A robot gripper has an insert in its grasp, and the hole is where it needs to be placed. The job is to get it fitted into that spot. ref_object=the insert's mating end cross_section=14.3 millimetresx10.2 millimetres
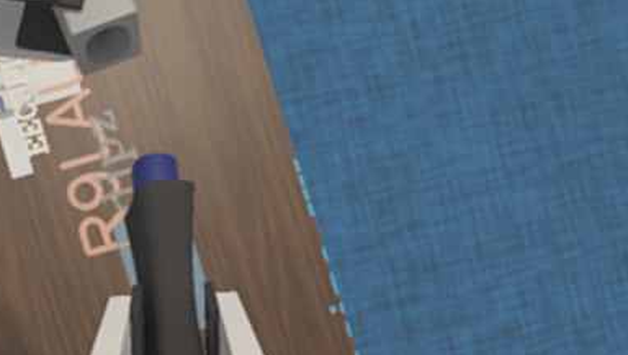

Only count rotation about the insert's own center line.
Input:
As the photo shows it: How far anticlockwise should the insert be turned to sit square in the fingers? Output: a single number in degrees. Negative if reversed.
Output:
13
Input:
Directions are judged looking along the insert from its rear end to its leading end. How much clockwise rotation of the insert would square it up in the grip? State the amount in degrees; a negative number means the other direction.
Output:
-13
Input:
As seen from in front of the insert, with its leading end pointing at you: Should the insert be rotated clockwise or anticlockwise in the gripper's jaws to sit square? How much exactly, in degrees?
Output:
Clockwise, 13 degrees
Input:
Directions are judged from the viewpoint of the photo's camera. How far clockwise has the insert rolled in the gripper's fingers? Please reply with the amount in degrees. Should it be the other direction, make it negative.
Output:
13
